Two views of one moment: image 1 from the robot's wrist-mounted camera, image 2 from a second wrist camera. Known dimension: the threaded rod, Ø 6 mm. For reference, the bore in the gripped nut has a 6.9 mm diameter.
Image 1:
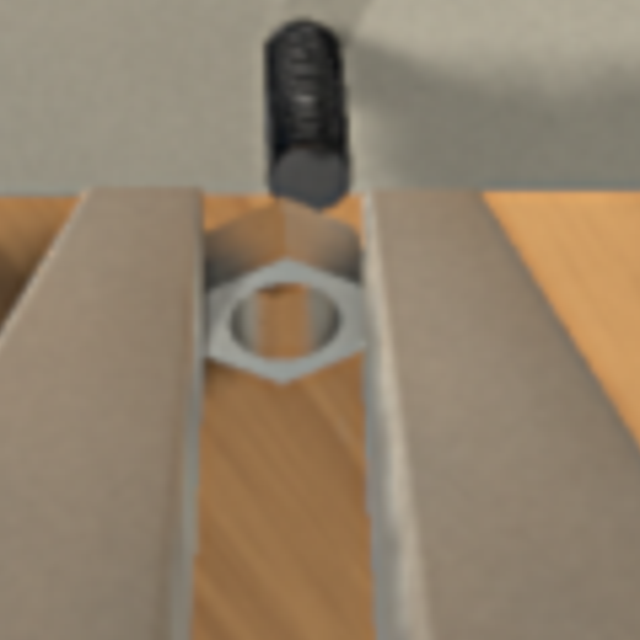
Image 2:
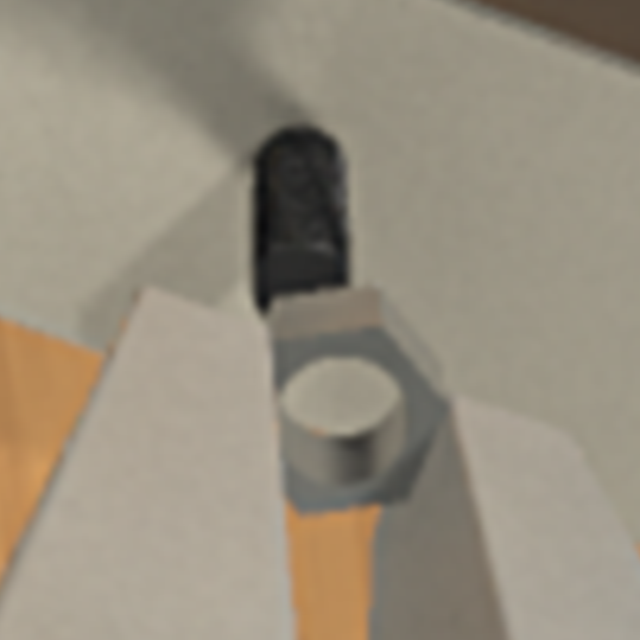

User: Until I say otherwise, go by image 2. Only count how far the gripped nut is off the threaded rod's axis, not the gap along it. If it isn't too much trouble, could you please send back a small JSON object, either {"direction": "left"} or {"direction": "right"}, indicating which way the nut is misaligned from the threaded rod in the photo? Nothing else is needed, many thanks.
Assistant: {"direction": "right"}

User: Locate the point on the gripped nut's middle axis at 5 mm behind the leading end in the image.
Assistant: (341, 420)

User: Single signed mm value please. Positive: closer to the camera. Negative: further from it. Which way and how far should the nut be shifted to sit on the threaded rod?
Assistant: 0.9

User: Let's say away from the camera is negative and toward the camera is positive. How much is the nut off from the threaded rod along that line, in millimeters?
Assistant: -0.9 mm

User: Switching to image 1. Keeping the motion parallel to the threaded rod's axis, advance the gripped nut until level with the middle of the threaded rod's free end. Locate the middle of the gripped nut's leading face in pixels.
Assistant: (278, 181)

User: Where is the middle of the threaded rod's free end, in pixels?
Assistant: (309, 181)

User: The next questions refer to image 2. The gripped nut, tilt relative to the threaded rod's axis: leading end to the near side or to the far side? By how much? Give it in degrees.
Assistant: 6° to the far side

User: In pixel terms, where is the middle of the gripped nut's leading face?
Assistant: (338, 374)

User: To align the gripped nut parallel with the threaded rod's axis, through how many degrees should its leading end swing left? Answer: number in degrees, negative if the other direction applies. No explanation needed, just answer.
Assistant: -1

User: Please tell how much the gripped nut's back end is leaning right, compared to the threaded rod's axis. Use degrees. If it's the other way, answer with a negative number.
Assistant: 1

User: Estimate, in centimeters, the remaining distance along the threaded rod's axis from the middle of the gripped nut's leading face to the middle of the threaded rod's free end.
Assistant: 0.72 cm

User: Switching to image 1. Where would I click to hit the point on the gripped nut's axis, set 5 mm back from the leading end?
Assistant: (285, 320)

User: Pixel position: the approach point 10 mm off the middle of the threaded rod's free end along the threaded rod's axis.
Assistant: (316, 289)

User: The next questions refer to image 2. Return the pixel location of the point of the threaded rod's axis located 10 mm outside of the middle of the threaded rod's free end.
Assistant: (302, 390)

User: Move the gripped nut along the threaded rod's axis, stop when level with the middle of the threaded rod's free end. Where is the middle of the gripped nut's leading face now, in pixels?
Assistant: (335, 302)

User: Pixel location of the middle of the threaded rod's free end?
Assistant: (301, 288)

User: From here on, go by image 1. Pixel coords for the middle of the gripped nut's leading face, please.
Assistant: (280, 257)
